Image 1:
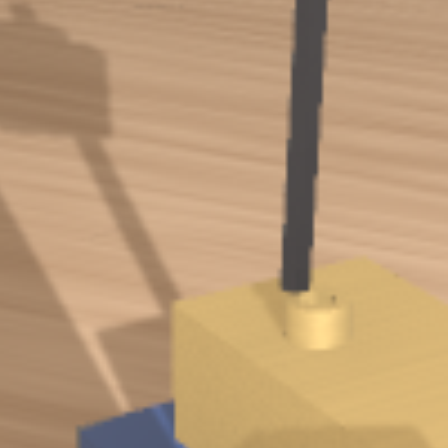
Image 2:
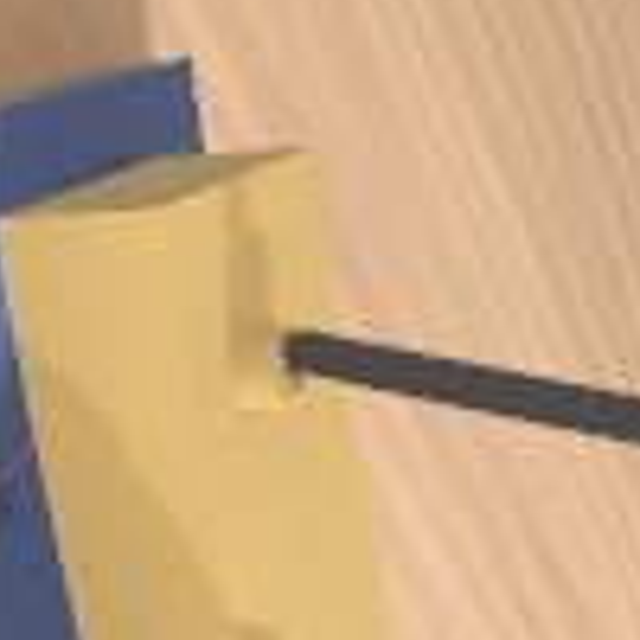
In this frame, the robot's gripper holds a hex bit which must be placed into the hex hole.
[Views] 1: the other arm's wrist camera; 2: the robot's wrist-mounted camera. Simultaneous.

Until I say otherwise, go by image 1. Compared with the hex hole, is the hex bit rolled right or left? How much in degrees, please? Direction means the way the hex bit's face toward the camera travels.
Unclear from this view: probably between 21 degrees left and 15 degrees right. A closer look or another angle would help.

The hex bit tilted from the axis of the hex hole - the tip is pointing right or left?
Left

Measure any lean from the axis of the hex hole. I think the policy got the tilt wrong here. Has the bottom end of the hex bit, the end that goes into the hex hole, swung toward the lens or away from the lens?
away

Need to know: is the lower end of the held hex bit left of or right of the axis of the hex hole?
Left
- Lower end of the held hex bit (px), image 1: [295, 286]
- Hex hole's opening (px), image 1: [317, 297]
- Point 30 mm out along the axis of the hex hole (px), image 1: [320, 30]
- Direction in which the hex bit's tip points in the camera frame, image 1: [-0.07, 0.84, 0.53]
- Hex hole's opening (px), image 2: [294, 367]
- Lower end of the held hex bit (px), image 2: [291, 348]
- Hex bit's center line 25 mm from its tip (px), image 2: [569, 406]
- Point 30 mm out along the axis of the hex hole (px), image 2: [633, 362]
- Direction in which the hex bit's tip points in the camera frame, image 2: [-0.92, -0.16, 0.35]
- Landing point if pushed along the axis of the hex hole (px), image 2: [281, 348]
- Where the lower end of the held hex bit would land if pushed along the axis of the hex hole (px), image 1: [295, 294]
